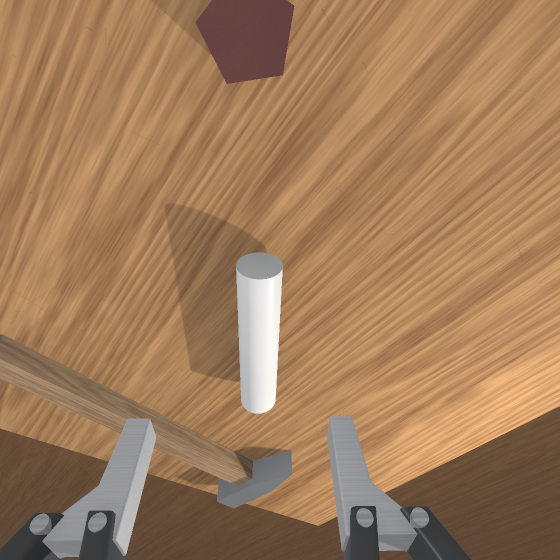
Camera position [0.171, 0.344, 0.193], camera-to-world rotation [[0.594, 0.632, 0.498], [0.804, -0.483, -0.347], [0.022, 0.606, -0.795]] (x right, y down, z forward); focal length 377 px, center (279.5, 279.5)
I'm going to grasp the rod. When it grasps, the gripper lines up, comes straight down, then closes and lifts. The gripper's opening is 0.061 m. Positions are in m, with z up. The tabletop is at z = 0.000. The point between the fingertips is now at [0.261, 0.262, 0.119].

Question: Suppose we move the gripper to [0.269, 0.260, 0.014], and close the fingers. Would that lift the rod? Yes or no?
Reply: Yes

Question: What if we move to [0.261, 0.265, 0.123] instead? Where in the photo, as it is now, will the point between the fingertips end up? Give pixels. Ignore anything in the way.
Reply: [248, 436]
